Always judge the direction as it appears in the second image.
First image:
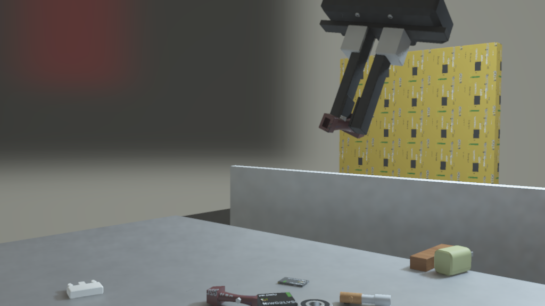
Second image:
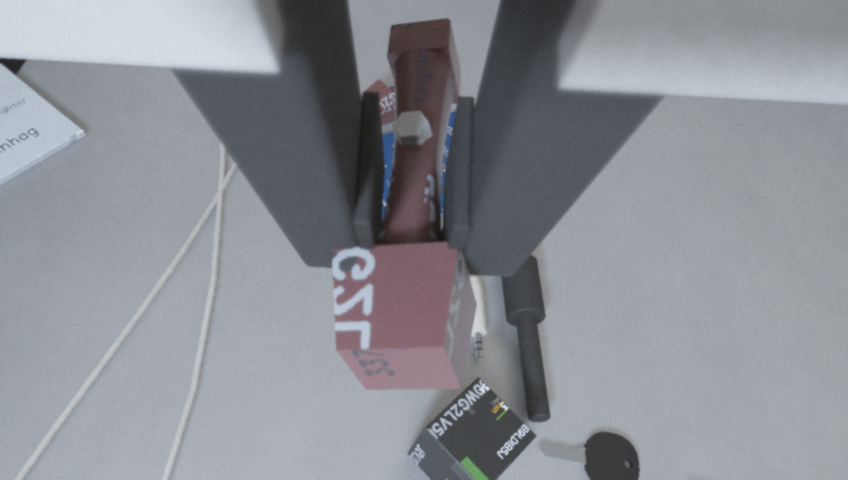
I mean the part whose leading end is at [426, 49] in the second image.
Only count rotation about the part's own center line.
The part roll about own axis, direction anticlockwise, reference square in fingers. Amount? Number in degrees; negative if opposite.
13.6
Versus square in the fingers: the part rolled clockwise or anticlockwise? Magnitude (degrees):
anticlockwise, 13.6°
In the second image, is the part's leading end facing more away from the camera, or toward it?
away
